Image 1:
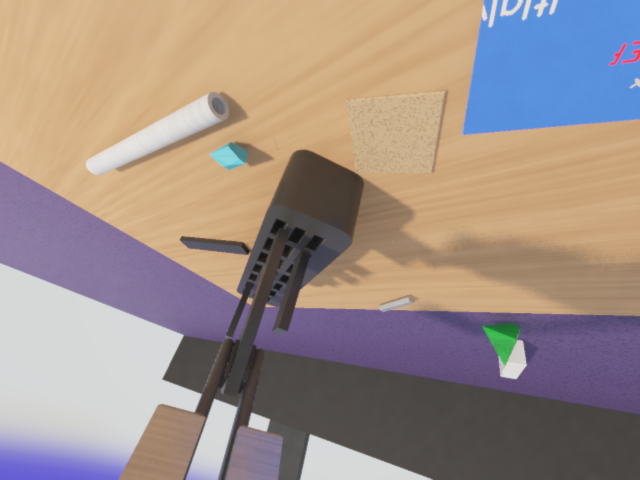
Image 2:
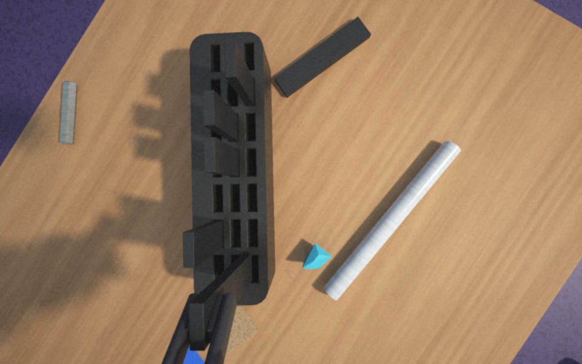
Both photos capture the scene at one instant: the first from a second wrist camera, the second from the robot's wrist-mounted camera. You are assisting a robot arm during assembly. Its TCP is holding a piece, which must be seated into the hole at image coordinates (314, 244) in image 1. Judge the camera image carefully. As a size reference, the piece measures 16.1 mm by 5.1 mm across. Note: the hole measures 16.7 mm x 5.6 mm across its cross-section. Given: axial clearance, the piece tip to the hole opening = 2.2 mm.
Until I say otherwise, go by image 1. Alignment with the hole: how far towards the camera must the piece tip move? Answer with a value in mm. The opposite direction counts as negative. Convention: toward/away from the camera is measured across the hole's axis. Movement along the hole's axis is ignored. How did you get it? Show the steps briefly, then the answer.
Image 1: tip at (281, 236), hole at (314, 244)
Image 2: tip at (247, 266), hole at (218, 269)
Let g be the gap along the axis, d the offset away from image 1's camera, and s the offset to the right in image 1
s ≈ -18.2 mm
In image 1 it looks 0.9 mm out along the axis: 0.87 g + 0.5 d + 0.04 s = 0.9
In image 2 it looks 10.7 mm across the axis (down is positive): -0.83 d - 0.56 s = 10.7
Solving: g = 2.2 mm, d = -0.6 mm
Final answer: -0.6
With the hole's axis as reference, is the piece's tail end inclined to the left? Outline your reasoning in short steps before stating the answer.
Tip at (281, 236)
50 mm back along its center line: (249, 330)
If it were straight, that would be at (245, 329)
The difference has a component of 3.7 px to the right
At about 2.3 px/mm, that's 3.7 / 2.3 = 1.6 mm
Its tail end leans asin(1.6 / 50) = 2° that way, so its tip points to the left
Final answer: no
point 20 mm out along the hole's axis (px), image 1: (304, 277)
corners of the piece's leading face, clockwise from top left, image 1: (280, 227), (289, 231), (282, 243), (273, 240)
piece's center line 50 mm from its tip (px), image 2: (220, 299)
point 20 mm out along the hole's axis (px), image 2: (207, 280)
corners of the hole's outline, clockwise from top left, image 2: (214, 255), (223, 255), (223, 283), (214, 283)
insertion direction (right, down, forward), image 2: [0.05, 0.01, 1.00]
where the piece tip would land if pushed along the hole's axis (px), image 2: (248, 265)
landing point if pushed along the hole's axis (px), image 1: (282, 232)
